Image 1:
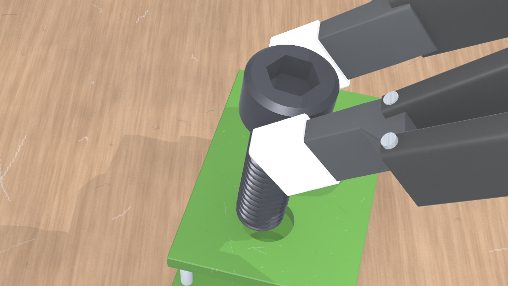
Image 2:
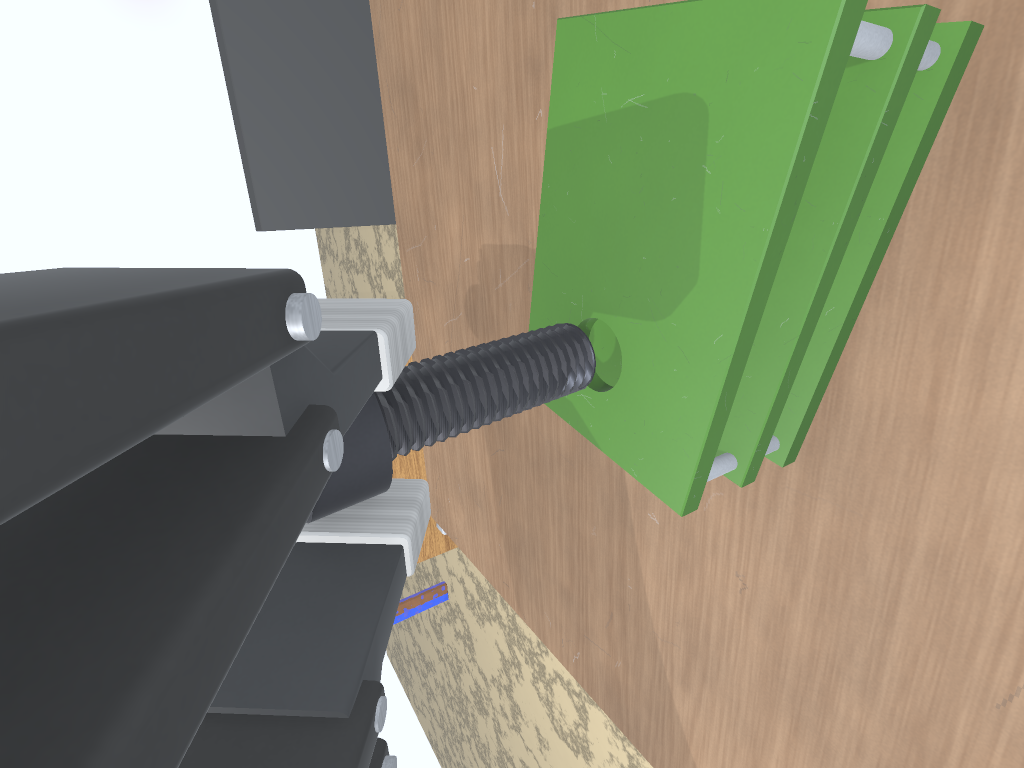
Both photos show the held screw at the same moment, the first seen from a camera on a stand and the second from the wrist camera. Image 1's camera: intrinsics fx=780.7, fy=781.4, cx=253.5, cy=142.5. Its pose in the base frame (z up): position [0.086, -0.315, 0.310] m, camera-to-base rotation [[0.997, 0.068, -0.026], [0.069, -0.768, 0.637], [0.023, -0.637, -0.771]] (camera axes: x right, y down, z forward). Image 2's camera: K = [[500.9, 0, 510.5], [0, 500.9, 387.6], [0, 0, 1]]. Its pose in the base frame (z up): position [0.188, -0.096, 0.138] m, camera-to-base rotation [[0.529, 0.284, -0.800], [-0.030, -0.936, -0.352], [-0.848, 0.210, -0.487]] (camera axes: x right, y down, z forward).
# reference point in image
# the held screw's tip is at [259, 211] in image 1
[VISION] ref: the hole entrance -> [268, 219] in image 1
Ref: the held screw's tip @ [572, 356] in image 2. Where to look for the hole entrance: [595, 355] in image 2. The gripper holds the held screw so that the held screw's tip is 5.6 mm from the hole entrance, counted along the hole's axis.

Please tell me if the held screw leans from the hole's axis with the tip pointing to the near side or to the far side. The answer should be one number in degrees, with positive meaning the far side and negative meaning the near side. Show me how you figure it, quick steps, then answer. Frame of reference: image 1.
If it were straight, the held screw would be seen about 35° from end-on
It's seen about 33° from end-on
Its back end leans 35 - 33 = 2° to the near side, so its tip points to the far side
Final answer: 2

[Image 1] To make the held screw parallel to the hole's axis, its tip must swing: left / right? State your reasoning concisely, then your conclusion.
Tip at [259, 211]
50 mm back along its center line: [278, 134]
If it were straight, that would be at [264, 129]
The difference has a component of 14.8 px right
At about 2.87 px/mm, that's 14.8 / 2.87 = 5.2 mm
Its back end leans asin(5.2 / 50) = 6° that way, so its tip points left
Final answer: Right

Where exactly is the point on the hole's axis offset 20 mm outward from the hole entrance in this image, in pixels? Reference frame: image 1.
[270, 190]

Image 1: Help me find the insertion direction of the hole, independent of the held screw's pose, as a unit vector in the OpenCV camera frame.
[-0.02, 0.64, 0.77]

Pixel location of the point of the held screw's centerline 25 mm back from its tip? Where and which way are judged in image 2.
[501, 378]

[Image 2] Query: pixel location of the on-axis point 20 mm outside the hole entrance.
[537, 368]

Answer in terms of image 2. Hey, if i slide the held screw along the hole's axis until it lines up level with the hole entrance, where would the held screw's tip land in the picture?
[587, 352]

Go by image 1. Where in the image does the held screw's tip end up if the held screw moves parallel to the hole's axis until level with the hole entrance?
[259, 219]

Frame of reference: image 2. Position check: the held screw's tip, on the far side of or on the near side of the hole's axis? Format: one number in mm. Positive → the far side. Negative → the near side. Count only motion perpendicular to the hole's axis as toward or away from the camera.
3.3

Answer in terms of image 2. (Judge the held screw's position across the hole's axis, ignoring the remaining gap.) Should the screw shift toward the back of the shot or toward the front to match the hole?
Toward the front
